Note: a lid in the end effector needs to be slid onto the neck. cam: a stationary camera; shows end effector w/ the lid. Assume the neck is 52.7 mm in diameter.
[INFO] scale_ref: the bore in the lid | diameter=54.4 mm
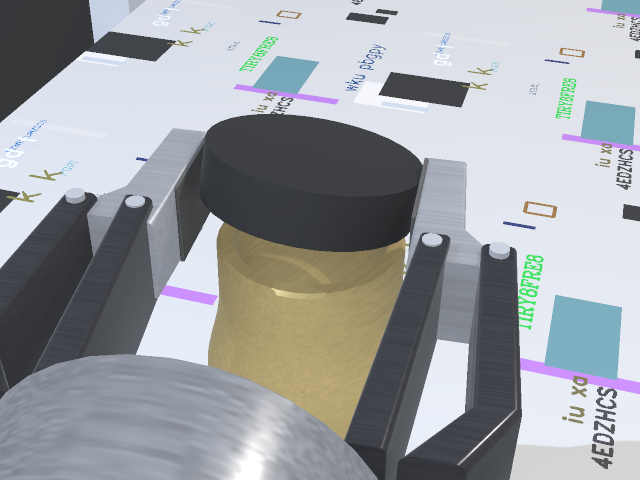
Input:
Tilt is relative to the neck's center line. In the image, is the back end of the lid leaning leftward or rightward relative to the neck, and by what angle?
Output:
Rightward, 8°
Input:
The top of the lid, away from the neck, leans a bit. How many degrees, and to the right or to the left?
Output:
8° to the right
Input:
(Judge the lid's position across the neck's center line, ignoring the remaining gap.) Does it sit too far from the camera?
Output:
No.
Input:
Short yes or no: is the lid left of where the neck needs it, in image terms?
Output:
Yes
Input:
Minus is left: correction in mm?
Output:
1.3 mm
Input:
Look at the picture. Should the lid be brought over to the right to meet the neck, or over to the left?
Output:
right
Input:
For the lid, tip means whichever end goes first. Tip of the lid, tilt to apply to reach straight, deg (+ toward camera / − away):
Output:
-11°
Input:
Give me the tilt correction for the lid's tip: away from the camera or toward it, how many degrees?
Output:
Away from the camera, 11°
